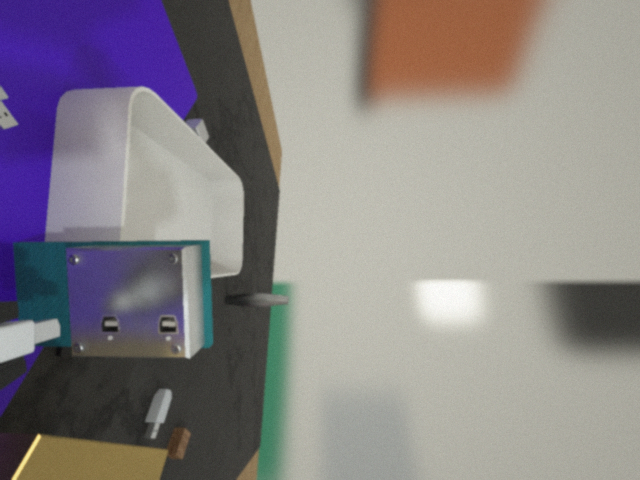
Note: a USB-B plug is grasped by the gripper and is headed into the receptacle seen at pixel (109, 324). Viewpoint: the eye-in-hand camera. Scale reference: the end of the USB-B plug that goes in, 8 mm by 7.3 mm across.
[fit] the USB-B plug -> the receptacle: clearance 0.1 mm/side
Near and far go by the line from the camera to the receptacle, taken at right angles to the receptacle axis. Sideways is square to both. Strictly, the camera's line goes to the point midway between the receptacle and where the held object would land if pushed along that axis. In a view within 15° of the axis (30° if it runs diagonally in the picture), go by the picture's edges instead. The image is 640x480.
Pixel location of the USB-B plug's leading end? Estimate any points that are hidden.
(51, 327)

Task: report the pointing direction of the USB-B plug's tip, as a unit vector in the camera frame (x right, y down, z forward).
[0.06, 0.06, 1.00]

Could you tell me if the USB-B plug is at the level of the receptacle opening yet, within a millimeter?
no

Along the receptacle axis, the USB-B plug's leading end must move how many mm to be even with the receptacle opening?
14.9 mm

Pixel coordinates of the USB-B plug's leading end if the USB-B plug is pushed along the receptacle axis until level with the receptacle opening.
(84, 315)

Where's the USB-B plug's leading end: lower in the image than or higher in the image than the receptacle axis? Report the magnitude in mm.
higher, 8.4 mm

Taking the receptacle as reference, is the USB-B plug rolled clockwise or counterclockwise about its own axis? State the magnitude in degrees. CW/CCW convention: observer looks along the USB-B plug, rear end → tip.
counterclockwise, 4°

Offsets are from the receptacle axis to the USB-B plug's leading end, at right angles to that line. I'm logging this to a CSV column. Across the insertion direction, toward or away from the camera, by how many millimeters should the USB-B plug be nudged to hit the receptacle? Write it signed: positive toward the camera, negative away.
10.2
